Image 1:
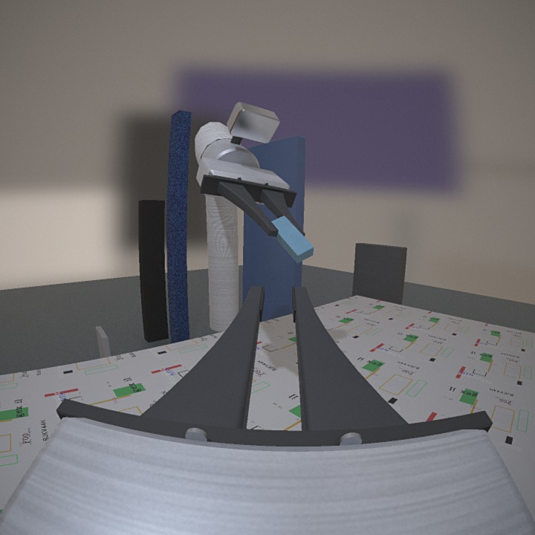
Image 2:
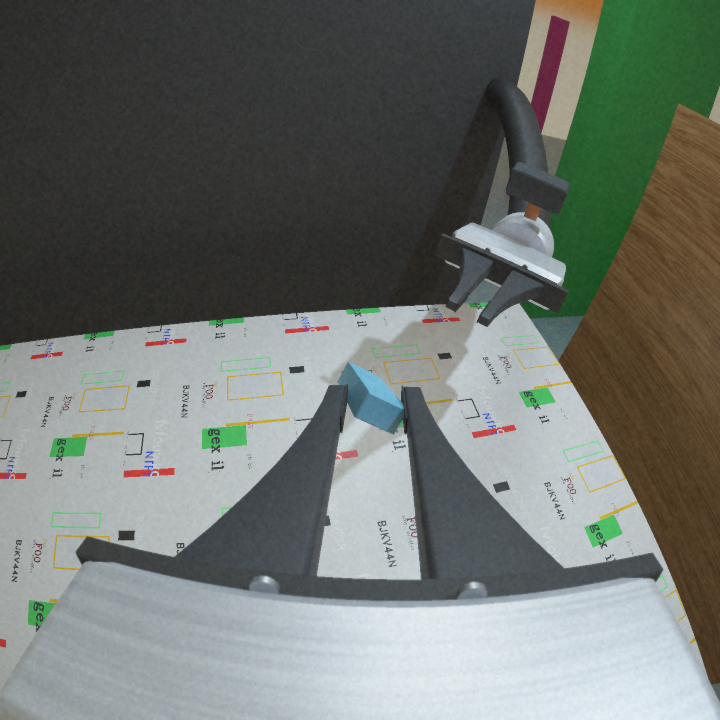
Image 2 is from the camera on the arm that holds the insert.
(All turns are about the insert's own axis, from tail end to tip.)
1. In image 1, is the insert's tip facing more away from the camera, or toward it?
Toward
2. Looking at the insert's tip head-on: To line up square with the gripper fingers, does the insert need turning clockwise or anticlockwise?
Clockwise
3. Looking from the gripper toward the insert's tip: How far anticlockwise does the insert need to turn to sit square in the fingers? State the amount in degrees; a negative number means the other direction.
+27.9
